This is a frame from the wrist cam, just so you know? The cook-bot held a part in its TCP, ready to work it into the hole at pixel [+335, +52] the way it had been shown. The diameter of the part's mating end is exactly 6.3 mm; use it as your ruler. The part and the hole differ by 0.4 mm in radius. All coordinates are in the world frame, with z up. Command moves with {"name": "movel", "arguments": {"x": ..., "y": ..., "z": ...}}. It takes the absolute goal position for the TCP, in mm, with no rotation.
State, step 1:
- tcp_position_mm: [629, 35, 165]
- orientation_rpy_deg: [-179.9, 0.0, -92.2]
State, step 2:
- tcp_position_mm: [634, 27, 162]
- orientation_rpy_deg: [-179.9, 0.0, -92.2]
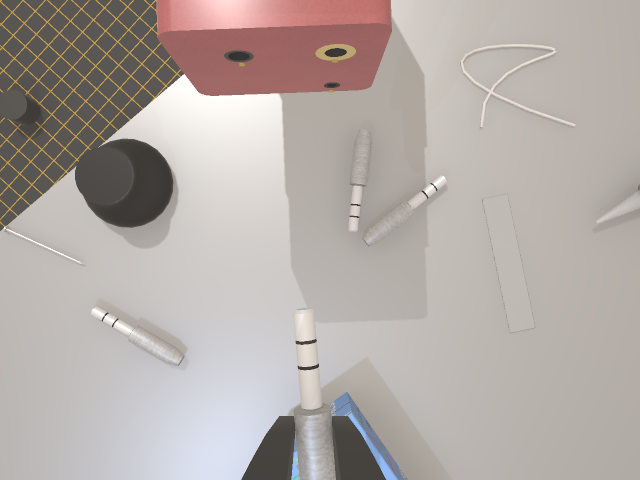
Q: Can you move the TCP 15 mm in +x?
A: {"name": "movel", "arguments": {"x": 649, "y": 27, "z": 162}}
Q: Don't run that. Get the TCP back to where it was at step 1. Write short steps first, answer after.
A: Now at [634, 27, 162]
Move by [-5, 8, 3]
x: 634 - 5 = 629
y: 27 + 8 = 35
z: 162 + 3 = 165
=> {"name": "movel", "arguments": {"x": 629, "y": 35, "z": 165}}
